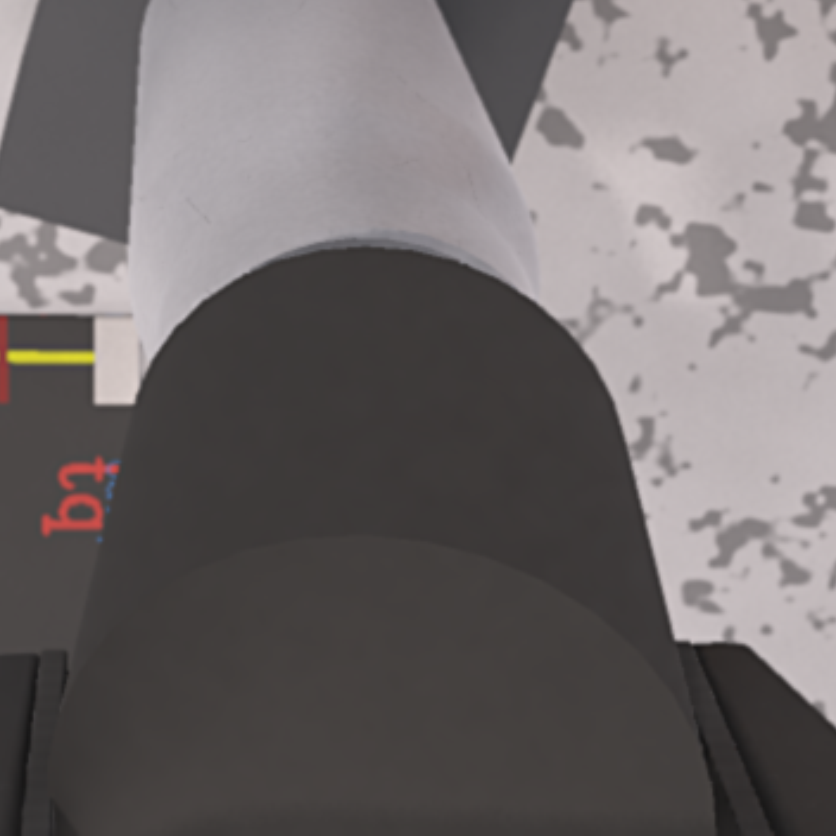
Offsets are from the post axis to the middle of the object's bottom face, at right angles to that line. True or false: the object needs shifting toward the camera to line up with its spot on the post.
False

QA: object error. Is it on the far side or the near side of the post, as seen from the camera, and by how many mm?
Near side, 1.0 mm

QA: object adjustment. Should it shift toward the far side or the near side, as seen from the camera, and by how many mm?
Far side, 1.0 mm

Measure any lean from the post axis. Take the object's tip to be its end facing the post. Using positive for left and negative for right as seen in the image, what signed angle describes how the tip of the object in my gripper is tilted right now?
-6°

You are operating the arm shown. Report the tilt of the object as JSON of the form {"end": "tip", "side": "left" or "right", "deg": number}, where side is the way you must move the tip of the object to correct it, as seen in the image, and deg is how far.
{"end": "tip", "side": "left", "deg": 6}

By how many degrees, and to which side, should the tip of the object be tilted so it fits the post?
6° to the left
